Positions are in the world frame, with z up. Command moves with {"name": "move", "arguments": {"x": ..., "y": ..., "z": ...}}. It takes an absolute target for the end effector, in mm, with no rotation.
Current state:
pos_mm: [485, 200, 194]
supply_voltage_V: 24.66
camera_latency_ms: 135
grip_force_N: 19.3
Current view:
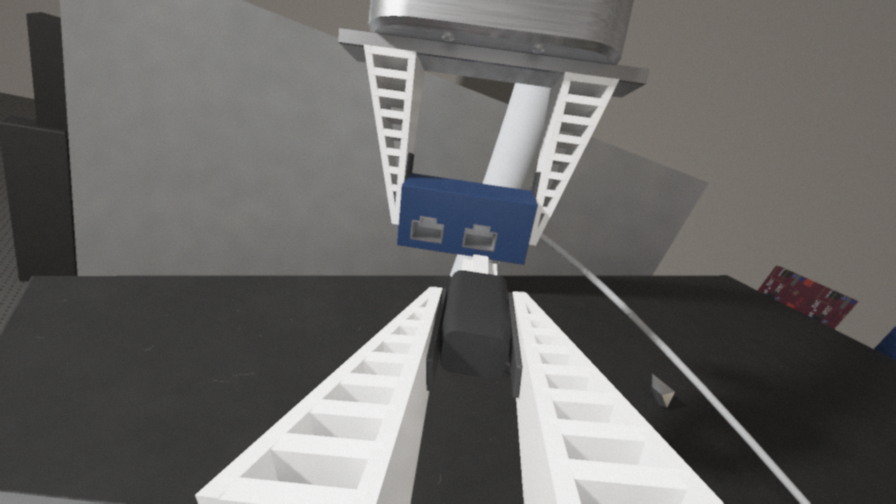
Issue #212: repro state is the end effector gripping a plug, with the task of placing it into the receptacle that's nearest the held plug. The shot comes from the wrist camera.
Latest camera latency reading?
135 ms
